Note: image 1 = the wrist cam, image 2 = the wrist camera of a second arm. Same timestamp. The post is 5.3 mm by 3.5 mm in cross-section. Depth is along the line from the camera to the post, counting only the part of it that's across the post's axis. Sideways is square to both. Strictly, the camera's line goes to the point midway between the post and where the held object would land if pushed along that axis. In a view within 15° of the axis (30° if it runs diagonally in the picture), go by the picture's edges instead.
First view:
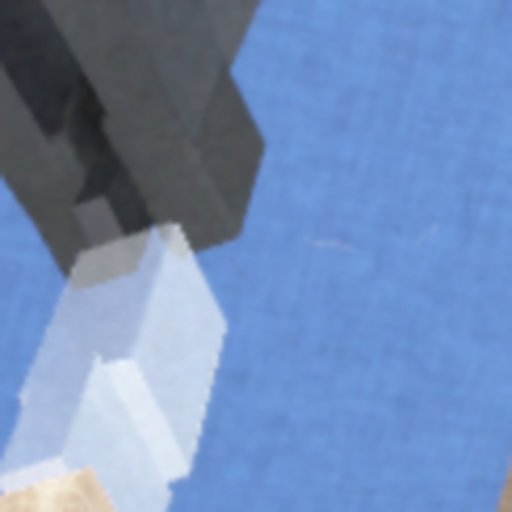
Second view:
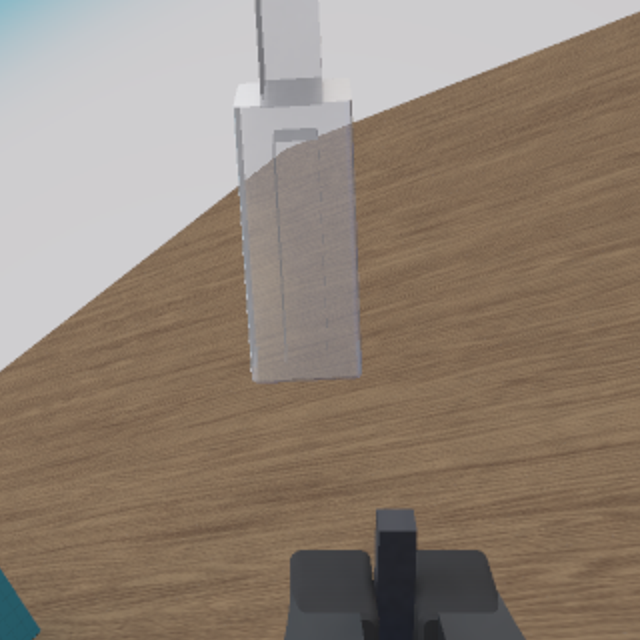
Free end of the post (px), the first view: (100, 224)
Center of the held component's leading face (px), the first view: (153, 289)
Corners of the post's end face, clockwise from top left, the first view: (71, 206), (104, 196), (128, 242), (95, 252)
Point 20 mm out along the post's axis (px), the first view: (45, 331)
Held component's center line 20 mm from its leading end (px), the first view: (113, 409)
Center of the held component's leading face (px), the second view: (307, 361)
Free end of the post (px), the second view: (396, 519)
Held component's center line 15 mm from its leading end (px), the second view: (298, 194)
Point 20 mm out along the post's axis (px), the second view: (403, 309)
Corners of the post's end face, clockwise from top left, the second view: (376, 508), (413, 508), (417, 531), (378, 531)
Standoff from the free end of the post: 14.7 mm
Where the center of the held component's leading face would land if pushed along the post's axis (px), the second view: (306, 512)
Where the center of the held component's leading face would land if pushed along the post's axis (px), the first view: (185, 214)
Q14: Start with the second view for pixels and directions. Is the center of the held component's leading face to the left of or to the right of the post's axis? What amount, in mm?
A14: 8.4 mm left
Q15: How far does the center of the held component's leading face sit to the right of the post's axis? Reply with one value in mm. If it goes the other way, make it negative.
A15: -8.4
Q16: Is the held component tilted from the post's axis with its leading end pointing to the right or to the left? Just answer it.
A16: Right
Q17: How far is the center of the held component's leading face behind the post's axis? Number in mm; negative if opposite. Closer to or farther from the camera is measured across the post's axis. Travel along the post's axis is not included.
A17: 1.4
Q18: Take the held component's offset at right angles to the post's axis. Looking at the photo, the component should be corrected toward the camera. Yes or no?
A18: Yes
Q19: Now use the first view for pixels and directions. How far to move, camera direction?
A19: 4.9 mm away from the camera.
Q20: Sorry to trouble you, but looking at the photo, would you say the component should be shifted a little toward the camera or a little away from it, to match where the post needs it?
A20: away
